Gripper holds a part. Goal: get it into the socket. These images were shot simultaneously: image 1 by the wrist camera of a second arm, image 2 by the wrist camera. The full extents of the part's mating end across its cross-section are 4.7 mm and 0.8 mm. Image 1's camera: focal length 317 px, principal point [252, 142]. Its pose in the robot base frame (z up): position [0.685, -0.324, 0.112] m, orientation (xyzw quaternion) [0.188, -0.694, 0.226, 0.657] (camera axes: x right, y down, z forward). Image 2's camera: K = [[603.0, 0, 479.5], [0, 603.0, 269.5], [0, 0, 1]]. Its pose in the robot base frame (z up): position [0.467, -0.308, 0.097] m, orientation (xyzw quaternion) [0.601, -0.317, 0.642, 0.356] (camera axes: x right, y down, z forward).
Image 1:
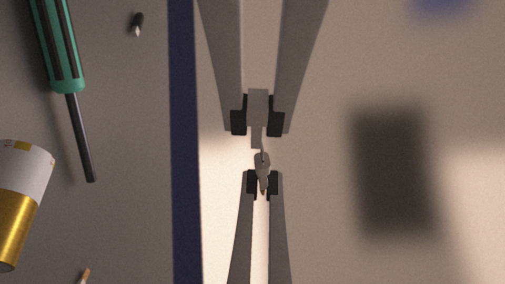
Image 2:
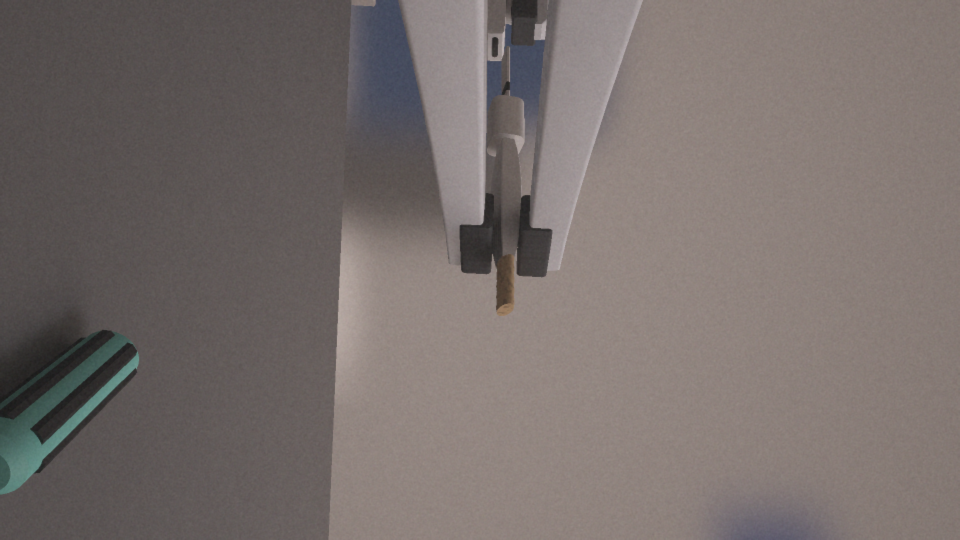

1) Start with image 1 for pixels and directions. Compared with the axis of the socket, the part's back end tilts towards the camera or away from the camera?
away
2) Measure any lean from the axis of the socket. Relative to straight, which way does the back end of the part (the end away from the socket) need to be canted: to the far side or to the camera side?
Camera side
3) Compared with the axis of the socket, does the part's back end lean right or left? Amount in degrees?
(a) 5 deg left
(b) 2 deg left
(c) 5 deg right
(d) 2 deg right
d
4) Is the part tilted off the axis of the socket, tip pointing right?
no
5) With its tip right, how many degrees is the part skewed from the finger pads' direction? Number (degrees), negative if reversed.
-3
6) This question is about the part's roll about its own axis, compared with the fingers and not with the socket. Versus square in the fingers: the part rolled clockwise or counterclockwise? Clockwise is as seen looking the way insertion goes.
clockwise
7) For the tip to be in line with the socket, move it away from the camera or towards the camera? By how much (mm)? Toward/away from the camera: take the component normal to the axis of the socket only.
0 mm
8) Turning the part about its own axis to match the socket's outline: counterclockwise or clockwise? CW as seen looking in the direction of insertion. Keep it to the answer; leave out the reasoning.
counterclockwise
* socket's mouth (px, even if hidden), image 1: [256, 141]
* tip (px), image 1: [262, 146]
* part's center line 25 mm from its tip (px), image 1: [262, 168]
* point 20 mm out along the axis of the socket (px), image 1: [255, 166]
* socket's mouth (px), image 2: [494, 47]
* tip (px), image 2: [505, 53]
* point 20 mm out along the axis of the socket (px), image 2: [490, 108]
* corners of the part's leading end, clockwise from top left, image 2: [506, 45], [510, 46], [504, 61], [501, 60]
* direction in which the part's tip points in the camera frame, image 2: [0.02, -0.91, 0.42]
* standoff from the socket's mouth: 3 mm
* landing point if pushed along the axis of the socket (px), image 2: [505, 45]
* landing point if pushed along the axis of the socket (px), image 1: [262, 142]
